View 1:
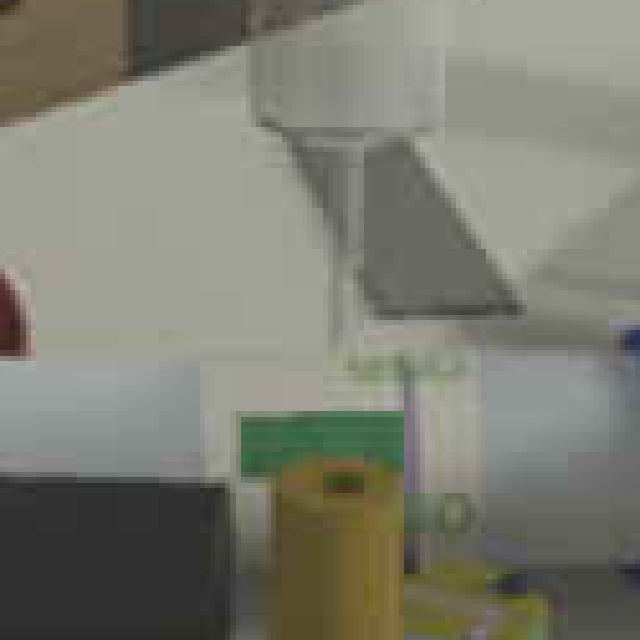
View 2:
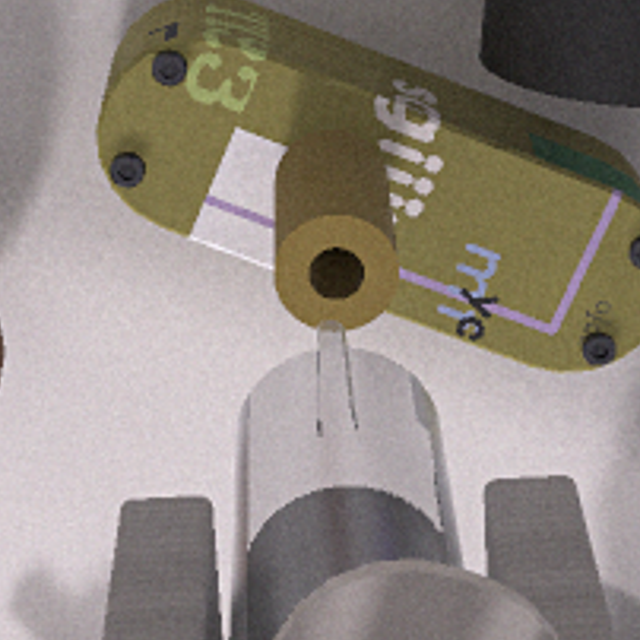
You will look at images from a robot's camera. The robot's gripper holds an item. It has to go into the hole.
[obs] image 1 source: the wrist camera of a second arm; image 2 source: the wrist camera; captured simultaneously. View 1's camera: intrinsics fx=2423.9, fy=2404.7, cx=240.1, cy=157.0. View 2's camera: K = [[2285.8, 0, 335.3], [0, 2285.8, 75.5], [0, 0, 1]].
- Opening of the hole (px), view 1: (337, 482)
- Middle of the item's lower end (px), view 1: (341, 345)
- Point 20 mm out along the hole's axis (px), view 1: (341, 292)
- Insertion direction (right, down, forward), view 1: [-0.01, 0.96, 0.29]
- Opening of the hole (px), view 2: (336, 273)
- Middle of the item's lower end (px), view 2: (330, 333)
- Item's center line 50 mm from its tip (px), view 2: (349, 604)
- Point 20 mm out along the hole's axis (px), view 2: (340, 354)
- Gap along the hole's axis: 14.9 mm
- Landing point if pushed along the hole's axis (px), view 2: (327, 274)
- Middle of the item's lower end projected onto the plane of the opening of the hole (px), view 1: (338, 486)
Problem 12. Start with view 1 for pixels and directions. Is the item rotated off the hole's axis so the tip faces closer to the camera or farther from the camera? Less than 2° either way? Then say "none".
none
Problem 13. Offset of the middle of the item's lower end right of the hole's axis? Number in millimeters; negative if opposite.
0.1
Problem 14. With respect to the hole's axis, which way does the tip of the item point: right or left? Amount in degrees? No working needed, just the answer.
Left, 0.1°
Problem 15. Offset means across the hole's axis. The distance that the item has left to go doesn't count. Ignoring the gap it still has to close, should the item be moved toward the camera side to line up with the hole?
No
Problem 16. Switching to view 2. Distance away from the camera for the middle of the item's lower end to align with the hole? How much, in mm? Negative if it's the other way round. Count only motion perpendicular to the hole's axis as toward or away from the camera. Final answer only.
0.0
